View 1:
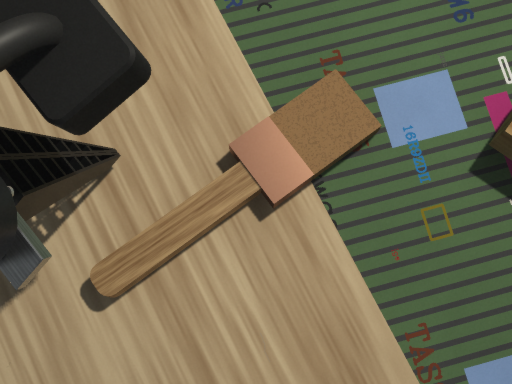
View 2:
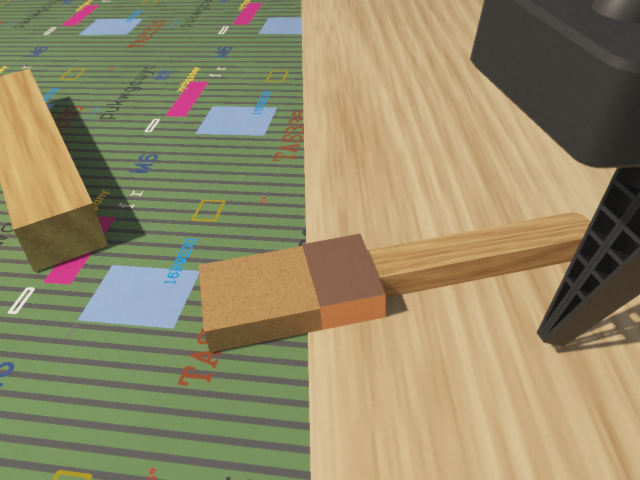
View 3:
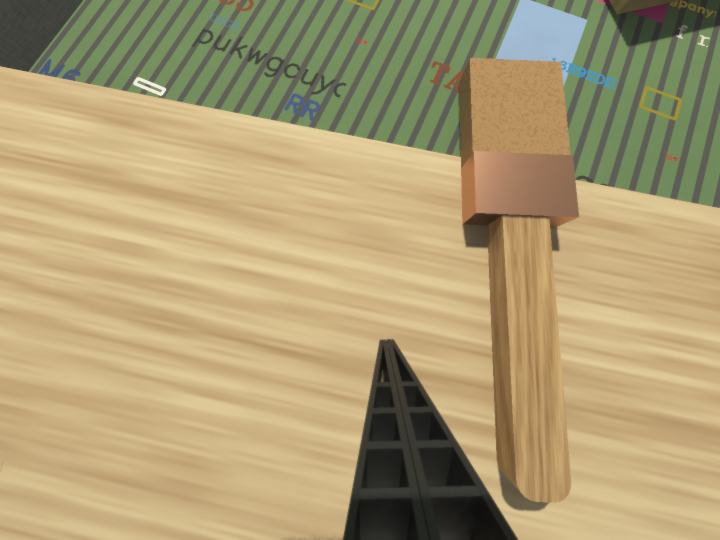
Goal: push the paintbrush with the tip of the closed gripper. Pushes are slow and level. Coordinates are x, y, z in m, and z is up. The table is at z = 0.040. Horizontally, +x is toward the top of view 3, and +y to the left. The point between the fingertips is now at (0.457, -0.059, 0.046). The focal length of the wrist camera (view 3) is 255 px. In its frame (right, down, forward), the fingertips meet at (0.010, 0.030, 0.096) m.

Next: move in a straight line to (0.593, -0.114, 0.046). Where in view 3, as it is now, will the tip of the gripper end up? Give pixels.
(499, 46)

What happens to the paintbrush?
It slides, and turns clockwise by about 10° (seen from above).
